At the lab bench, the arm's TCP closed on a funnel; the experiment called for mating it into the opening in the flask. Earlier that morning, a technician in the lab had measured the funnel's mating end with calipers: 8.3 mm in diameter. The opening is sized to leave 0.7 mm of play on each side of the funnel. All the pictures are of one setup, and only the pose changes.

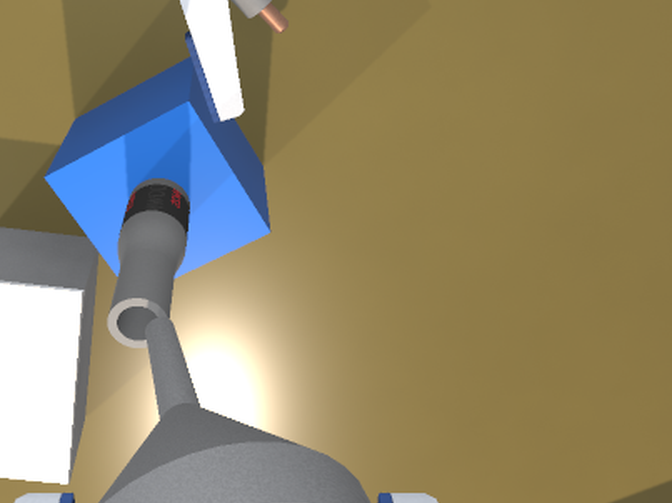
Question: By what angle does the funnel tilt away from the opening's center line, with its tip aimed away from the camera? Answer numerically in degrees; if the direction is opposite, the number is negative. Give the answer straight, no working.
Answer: 3
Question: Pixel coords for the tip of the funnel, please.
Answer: (159,329)

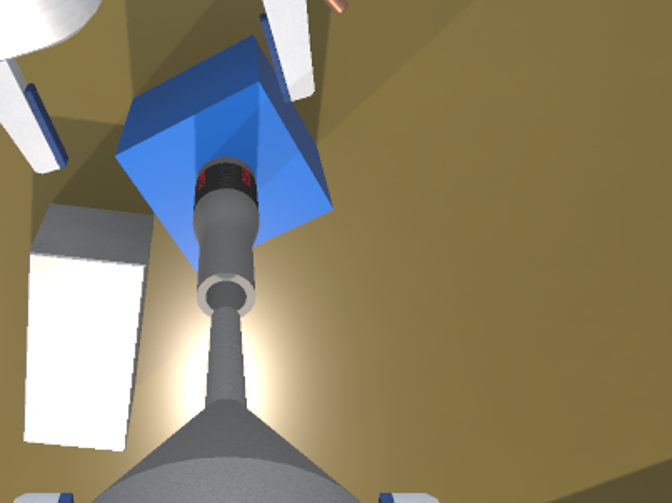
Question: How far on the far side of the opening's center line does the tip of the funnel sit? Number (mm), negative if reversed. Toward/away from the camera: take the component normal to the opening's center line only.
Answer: 0.4
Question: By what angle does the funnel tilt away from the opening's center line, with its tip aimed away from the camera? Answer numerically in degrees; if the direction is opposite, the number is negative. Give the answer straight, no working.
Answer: 0
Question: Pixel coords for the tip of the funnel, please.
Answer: (225,318)

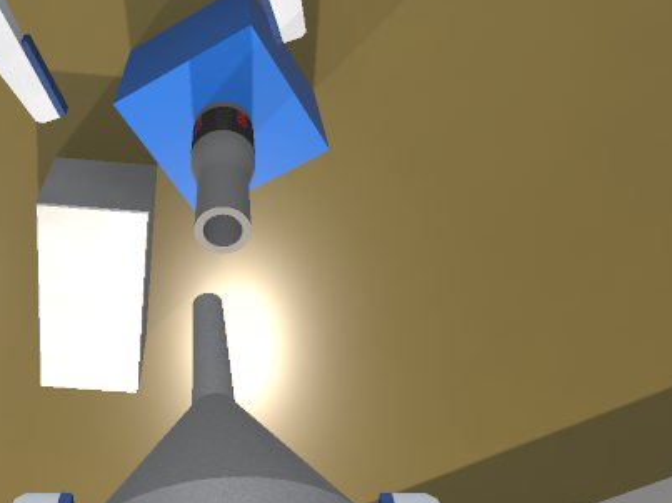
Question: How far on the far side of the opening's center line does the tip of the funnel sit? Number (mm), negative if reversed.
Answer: 6.6
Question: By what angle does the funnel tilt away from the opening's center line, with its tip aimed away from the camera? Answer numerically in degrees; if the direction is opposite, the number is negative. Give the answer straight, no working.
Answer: -2
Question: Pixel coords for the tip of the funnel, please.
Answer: (207,303)

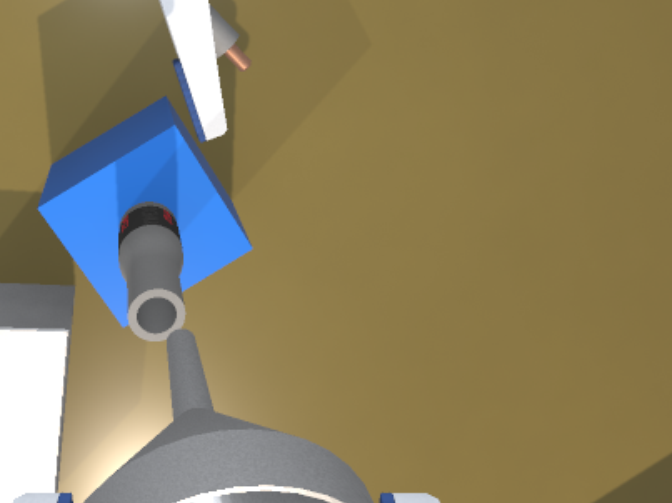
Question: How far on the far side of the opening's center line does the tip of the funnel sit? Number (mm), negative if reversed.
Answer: 1.4
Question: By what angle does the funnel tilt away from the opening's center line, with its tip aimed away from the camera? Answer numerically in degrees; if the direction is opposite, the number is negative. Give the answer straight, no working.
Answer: -4
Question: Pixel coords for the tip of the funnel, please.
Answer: (180,341)

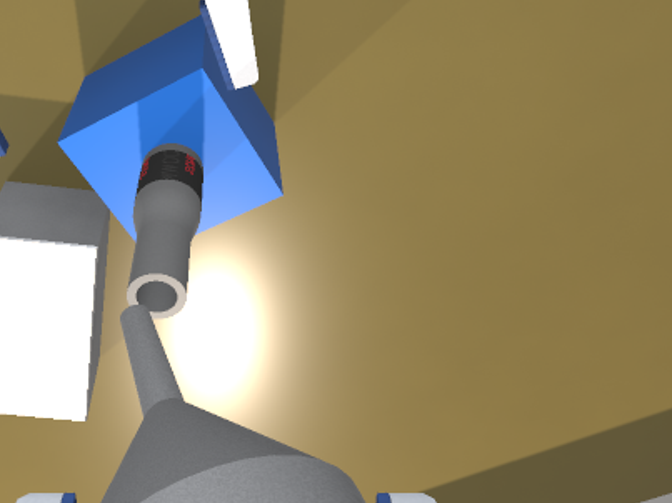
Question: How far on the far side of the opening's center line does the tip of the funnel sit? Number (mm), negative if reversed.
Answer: -0.4
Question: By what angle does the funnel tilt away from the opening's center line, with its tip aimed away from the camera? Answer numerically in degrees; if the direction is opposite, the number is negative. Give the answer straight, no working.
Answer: 4
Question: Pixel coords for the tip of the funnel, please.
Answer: (134,316)

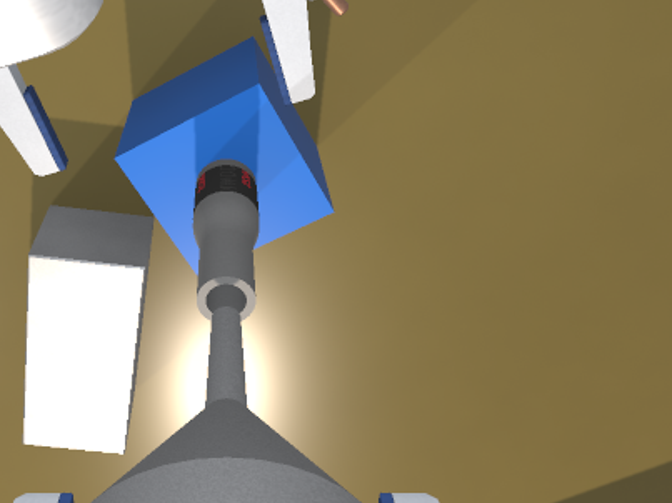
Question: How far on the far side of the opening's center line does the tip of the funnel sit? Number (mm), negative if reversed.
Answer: 0.0
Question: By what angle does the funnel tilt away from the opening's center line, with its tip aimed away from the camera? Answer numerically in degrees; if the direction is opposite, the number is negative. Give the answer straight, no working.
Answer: 0
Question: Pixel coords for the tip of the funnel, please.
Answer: (226,318)

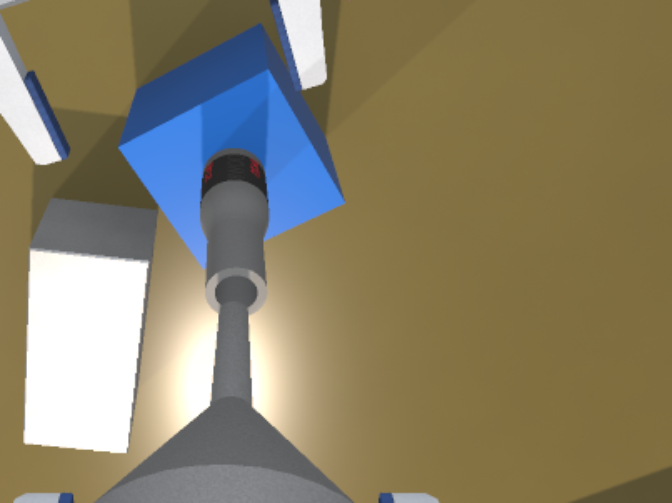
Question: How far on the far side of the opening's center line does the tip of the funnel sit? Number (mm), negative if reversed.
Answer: 4.8
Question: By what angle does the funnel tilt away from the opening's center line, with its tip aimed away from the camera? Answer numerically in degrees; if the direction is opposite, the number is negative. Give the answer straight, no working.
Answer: -2
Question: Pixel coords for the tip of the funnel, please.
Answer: (233,312)

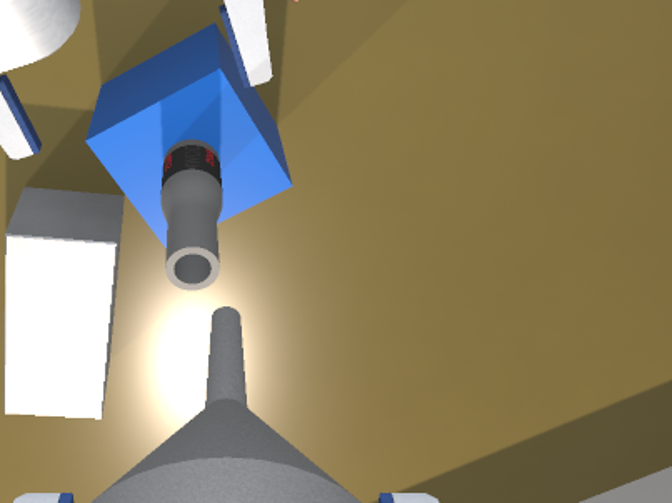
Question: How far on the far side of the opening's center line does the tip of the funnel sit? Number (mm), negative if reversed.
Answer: -3.1
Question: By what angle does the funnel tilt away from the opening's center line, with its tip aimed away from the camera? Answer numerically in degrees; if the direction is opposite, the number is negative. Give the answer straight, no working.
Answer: 2
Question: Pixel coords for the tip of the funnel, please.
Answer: (226,318)
